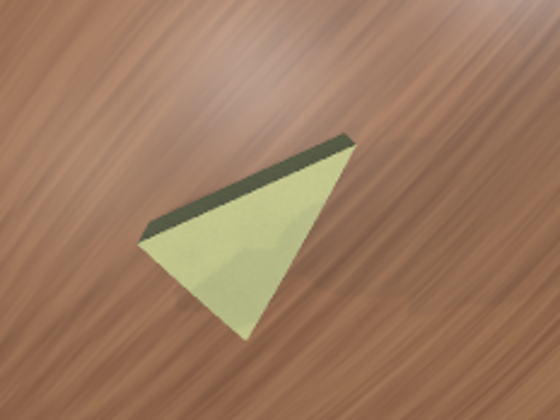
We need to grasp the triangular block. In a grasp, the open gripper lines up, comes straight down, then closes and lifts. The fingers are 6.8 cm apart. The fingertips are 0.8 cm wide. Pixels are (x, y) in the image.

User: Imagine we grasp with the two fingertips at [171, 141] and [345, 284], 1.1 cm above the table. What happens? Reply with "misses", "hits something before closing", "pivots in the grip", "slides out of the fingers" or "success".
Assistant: success
